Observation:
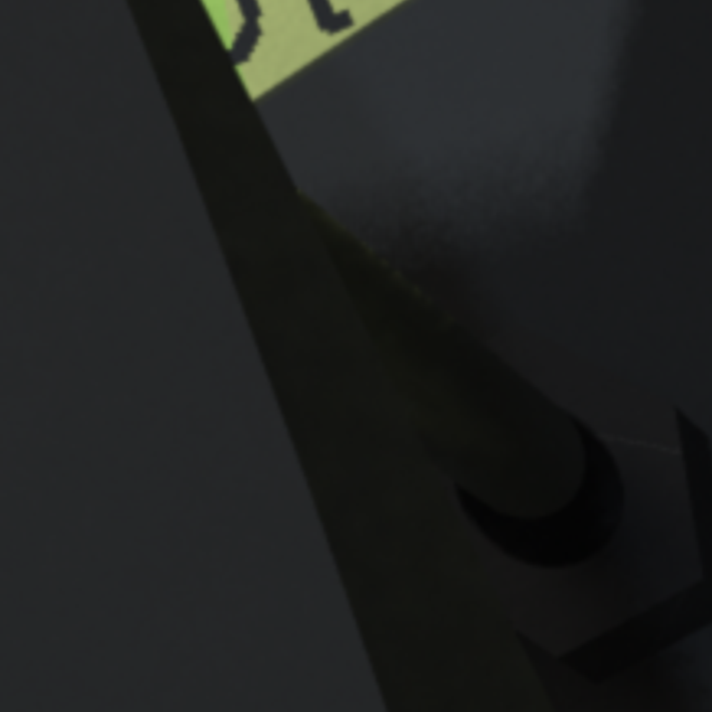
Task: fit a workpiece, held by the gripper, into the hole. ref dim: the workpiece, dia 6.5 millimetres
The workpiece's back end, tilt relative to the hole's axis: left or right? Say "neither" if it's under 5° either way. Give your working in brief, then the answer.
Leading end at (516, 450)
10 mm back along its center line: (443, 394)
If it were straight, that would be at (446, 393)
The difference has a component of 2.4 px left
At about 20.41 px/mm, that's 2.4 / 20.41 = 0.1 mm
Its back end leans asin(0.1 / 10) = 1° that way, so its leading end points right
So: neither

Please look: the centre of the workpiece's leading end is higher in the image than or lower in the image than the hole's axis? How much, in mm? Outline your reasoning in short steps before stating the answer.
Leading end at (516, 450), hole at (535, 481)
Gap along the axis ≈ 3.3 mm
Pushed straight in, it lands at (538, 468)
Its miss has a component of 12.7 px up in the image
Scale that way ≈ 20.94 px/mm
Offset = 12.7 / 20.94 = 0.6 mm
So: 0.6 mm higher
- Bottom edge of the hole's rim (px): (567, 562)
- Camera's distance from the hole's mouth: 11.8 cm
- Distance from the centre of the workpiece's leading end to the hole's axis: 0.7 mm
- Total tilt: 1°
